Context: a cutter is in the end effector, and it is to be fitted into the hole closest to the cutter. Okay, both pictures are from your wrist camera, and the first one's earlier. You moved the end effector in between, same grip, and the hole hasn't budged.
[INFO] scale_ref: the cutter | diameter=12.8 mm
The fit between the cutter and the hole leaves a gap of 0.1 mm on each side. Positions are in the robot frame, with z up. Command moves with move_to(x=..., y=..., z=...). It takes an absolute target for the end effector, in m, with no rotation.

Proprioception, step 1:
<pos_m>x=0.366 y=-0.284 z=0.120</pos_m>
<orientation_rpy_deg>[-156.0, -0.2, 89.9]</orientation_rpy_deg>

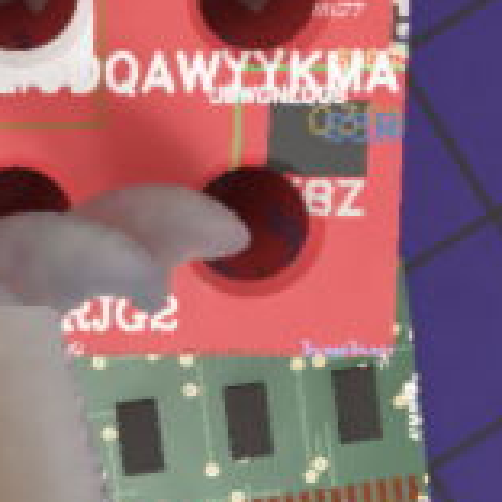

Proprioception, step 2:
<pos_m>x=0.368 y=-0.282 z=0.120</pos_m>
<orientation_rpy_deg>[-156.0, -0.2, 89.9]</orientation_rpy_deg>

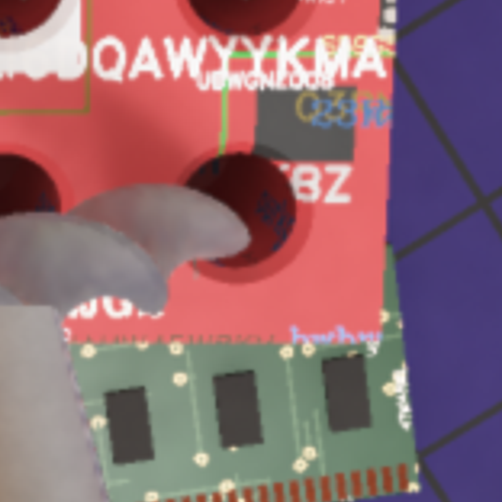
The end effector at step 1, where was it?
x=0.366 y=-0.284 z=0.120
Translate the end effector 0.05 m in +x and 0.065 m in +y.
move_to(x=0.418, y=-0.217, z=0.120)
